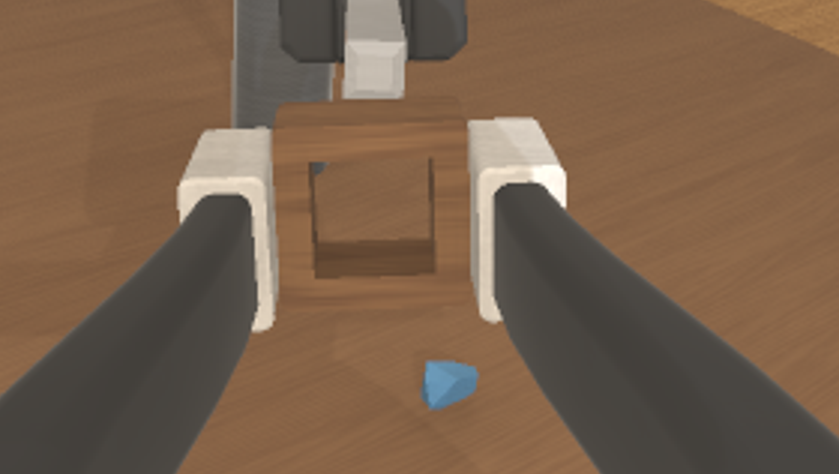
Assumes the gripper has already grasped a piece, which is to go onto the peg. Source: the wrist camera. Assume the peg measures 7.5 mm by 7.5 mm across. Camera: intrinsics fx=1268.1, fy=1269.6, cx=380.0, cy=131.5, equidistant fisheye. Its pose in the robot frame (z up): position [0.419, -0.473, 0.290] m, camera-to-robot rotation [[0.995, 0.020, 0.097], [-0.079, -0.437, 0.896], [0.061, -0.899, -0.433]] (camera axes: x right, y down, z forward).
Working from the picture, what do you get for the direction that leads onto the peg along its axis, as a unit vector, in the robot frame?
[0.07, 0.98, -0.19]
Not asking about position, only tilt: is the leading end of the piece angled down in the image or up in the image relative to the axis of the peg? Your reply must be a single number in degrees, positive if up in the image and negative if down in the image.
0
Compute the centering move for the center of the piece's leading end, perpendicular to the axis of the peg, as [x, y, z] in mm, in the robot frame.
[0.0, 2.1, 11.0]
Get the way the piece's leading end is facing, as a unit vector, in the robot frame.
[0.07, 0.98, -0.19]
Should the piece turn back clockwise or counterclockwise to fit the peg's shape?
clockwise
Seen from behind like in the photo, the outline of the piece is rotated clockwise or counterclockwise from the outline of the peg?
counterclockwise
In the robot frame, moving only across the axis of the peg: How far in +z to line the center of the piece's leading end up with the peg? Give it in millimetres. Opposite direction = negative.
11
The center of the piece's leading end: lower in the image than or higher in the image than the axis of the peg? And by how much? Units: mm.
11 mm lower
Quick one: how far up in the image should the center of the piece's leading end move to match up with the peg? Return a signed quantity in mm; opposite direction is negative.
11
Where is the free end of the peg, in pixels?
(374, 73)
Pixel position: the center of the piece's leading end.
(371, 186)
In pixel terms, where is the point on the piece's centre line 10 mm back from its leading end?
(372, 214)
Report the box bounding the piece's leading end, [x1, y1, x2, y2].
[276, 95, 462, 273]
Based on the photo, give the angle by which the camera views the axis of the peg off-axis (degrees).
12
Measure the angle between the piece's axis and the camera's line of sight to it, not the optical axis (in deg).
18
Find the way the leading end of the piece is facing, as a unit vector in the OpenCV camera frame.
[-0.02, -0.26, 0.97]
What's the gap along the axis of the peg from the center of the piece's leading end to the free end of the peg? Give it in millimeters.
Unclear when looking along the axis: probably 7 to 24 mm. A side view would help.
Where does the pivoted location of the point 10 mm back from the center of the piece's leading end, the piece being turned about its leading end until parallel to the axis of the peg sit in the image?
(372, 214)
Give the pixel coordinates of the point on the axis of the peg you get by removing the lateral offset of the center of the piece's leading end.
(375, 93)
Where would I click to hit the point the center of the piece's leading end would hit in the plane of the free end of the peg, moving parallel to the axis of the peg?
(370, 161)
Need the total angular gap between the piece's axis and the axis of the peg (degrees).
0
